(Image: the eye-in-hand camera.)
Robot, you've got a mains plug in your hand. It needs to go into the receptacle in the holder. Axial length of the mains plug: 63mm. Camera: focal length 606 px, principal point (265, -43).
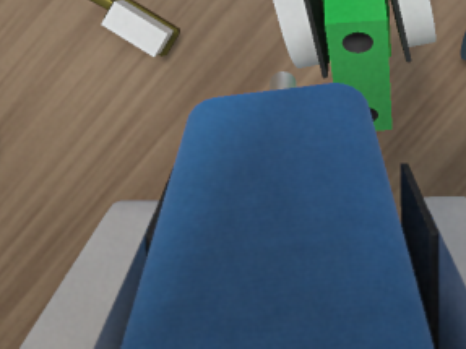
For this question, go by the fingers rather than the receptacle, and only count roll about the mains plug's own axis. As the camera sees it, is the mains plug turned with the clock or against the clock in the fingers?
against
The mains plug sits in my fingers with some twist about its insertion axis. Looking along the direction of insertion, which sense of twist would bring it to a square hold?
Clockwise
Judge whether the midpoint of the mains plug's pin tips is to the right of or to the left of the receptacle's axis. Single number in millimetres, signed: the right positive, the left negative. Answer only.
-11.7
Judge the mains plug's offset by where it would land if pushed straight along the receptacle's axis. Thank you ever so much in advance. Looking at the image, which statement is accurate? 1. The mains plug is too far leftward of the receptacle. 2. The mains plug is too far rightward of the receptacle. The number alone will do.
1
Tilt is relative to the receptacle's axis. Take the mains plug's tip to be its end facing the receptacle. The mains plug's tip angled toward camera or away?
away
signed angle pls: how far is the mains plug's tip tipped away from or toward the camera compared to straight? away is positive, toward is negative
+24°
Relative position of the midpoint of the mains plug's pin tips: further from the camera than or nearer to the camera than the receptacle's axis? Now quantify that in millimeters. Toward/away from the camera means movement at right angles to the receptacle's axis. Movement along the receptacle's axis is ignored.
further, 4.4 mm
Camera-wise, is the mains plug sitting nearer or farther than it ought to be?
farther
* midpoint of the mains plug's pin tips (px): (291, 134)
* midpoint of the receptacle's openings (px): (361, 81)
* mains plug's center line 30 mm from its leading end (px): (294, 275)
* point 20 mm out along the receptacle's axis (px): (368, 192)
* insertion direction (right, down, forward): [0.07, -0.64, 0.77]
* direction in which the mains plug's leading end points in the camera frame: [0.03, -0.27, 0.96]
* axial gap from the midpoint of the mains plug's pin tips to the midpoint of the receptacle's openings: 7.6 mm
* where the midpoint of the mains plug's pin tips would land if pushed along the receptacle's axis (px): (292, 96)
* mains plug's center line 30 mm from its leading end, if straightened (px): (283, 339)
